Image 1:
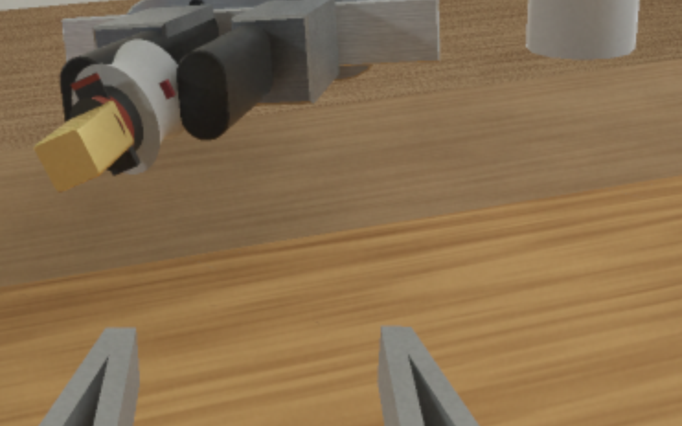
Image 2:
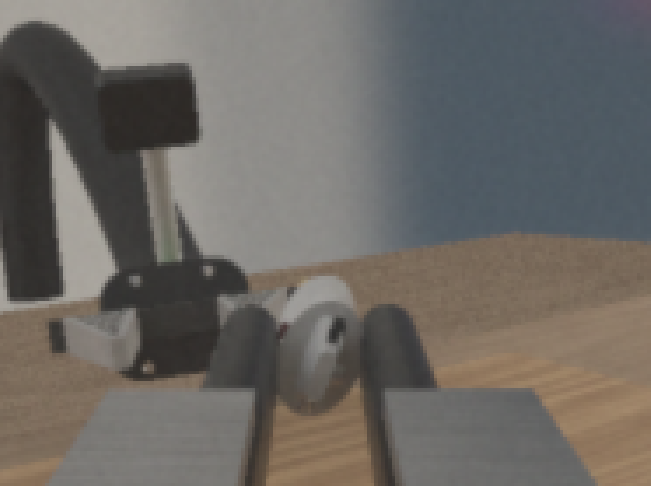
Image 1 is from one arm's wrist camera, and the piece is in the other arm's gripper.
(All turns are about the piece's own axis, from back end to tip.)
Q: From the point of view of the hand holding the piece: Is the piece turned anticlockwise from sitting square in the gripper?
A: no
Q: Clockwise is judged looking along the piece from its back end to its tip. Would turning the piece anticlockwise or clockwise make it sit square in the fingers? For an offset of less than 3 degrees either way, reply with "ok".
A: anticlockwise
